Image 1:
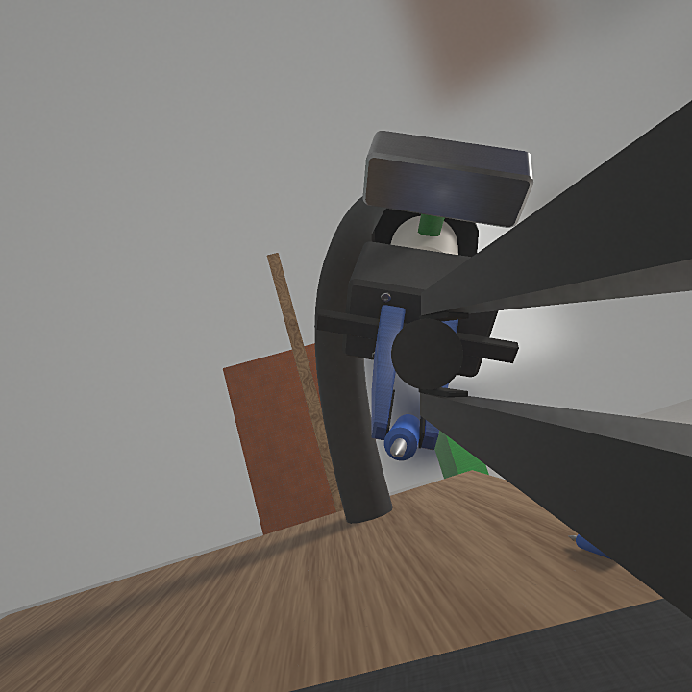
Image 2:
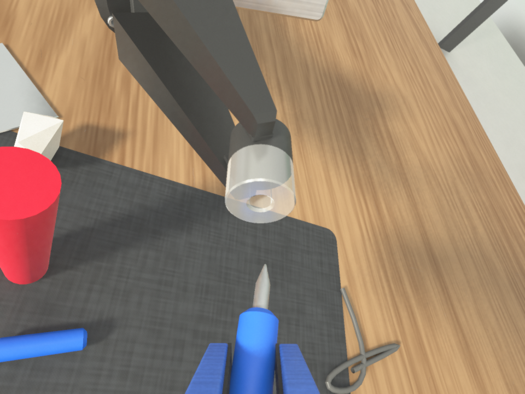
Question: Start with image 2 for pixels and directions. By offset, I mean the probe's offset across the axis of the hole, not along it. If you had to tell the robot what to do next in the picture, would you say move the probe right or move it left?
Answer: I'd say move it left.
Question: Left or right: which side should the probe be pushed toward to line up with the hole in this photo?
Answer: left
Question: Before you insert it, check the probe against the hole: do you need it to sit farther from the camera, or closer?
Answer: Closer
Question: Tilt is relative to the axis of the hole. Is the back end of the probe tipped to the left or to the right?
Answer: left
